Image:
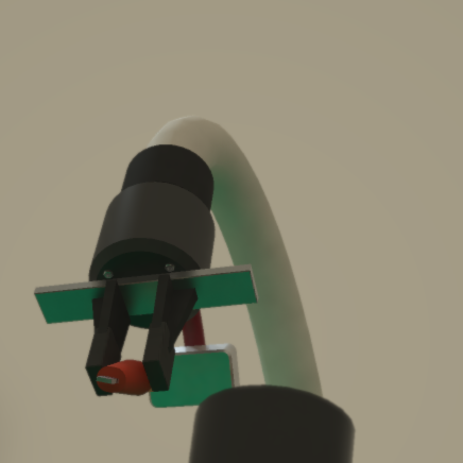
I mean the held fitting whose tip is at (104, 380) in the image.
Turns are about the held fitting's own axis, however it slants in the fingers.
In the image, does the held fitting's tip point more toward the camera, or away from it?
Toward

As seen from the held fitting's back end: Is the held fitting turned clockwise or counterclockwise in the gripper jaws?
Counterclockwise

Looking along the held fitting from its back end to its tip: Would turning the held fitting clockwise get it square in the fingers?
Yes

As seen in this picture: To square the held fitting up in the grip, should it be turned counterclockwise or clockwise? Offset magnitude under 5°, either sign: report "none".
Counterclockwise

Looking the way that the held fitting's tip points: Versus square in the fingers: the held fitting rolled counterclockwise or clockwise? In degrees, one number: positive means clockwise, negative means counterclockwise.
-15
